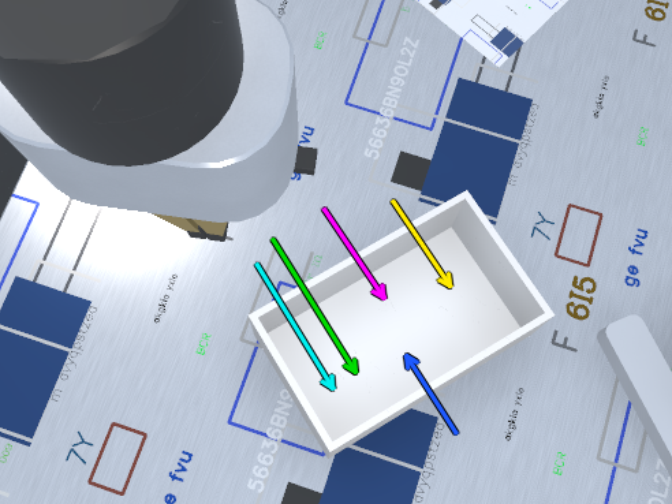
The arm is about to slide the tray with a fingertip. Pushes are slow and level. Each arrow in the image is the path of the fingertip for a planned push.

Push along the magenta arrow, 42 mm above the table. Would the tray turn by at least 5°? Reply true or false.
false
